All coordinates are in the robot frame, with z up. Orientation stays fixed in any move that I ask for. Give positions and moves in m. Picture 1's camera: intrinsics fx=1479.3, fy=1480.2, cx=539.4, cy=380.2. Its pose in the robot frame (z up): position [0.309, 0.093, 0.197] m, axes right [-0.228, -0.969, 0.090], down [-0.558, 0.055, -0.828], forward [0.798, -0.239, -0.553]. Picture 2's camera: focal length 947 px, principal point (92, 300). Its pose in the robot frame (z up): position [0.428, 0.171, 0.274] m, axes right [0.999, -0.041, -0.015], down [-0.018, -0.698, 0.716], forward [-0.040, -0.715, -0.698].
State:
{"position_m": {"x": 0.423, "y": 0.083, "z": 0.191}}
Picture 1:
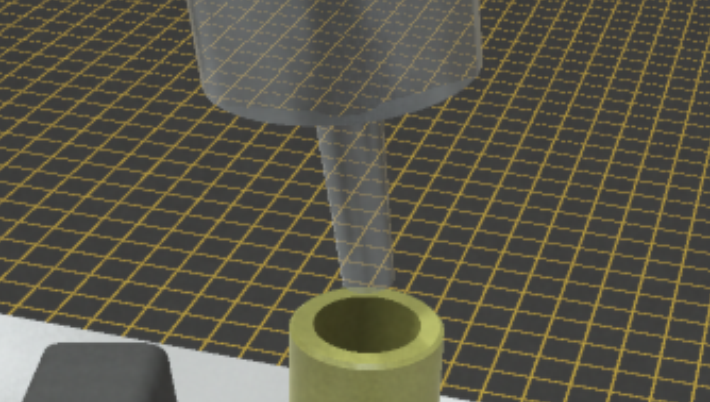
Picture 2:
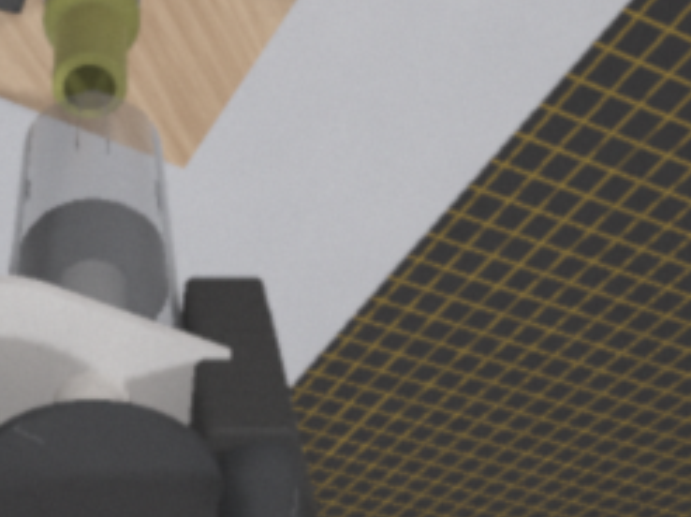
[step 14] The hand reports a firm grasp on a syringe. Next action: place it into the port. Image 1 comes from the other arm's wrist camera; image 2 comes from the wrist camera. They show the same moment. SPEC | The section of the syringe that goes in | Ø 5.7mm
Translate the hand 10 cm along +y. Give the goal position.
{"x": 0.423, "y": 0.183, "z": 0.191}
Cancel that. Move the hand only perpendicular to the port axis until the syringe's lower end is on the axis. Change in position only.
{"x": -0.001, "y": 0.000, "z": 0.000}
